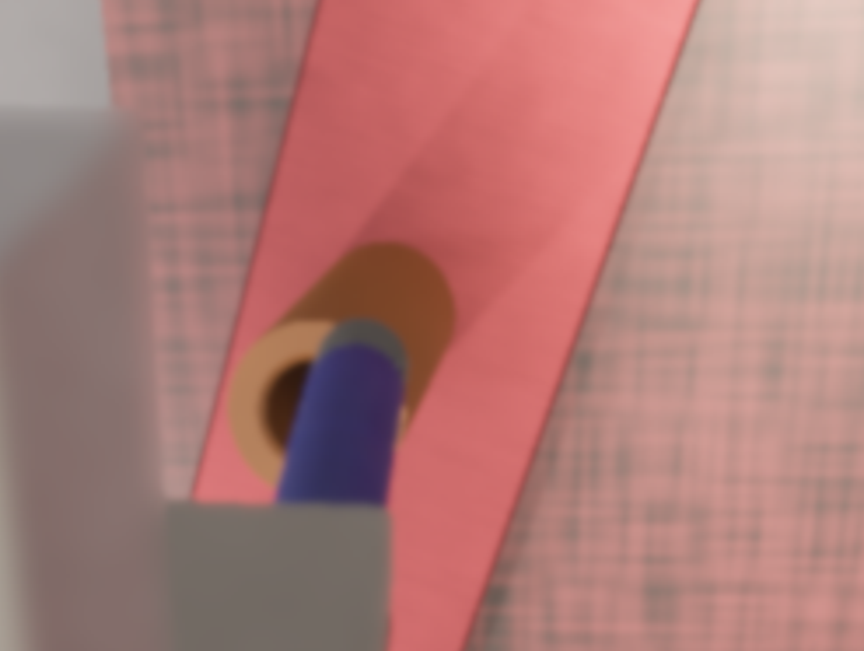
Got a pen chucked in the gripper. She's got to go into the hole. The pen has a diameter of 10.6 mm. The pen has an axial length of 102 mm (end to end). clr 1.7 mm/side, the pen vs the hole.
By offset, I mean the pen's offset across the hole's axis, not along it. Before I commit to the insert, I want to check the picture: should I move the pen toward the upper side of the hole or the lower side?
Move it toward the lower side in the picture.

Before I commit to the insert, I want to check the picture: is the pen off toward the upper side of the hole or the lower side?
It's off toward the upper side in the picture.

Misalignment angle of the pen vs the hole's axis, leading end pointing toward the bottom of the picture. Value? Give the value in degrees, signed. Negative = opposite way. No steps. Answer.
-6

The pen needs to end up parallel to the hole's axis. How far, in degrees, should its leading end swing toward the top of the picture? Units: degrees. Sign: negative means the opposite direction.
-6

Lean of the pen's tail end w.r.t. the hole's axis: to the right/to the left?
right

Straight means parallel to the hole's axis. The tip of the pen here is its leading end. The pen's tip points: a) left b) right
a

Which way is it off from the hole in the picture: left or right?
Right

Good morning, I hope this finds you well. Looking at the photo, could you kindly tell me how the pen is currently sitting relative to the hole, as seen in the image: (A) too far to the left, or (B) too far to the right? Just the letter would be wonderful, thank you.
B

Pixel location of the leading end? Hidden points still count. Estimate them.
(362, 362)

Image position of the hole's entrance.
(315, 414)

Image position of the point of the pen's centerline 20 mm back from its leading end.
(349, 423)

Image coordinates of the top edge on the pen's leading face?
(362, 324)

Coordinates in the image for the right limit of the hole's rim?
(368, 416)

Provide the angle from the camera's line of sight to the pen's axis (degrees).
18

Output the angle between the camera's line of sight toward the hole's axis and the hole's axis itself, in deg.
17

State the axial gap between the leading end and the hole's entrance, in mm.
26.7

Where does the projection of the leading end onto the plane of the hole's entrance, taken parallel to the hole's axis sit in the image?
(393, 317)
